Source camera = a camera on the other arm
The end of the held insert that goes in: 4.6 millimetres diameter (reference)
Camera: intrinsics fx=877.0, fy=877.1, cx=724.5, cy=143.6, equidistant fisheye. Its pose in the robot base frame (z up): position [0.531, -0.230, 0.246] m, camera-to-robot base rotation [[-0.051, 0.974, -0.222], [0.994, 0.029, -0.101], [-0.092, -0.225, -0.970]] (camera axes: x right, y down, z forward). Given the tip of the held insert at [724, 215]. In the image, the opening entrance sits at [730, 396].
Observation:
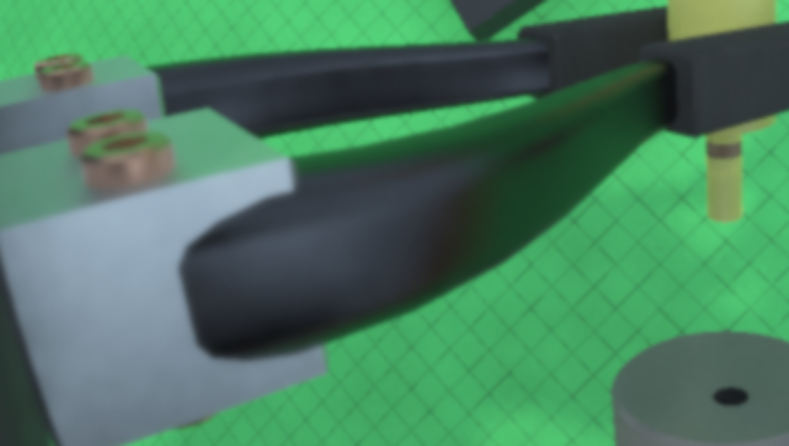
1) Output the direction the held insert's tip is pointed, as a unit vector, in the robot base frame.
[0.85, 0.01, -0.53]
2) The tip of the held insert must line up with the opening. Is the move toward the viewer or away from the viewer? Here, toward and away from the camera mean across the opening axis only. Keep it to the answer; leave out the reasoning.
Toward
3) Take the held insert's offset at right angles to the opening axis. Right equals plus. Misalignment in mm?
-1 mm
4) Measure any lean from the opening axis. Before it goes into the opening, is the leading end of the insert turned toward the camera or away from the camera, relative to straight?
away
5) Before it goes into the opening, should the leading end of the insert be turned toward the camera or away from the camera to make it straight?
toward
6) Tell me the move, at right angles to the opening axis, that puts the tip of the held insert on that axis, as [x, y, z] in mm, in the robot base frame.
[1.4, 1.0, 2.5]
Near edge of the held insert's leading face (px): [724, 222]
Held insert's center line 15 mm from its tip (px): [723, 103]
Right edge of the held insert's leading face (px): [742, 215]
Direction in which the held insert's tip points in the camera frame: [0.01, 0.95, 0.32]
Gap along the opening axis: 26 mm
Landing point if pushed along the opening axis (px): [725, 385]
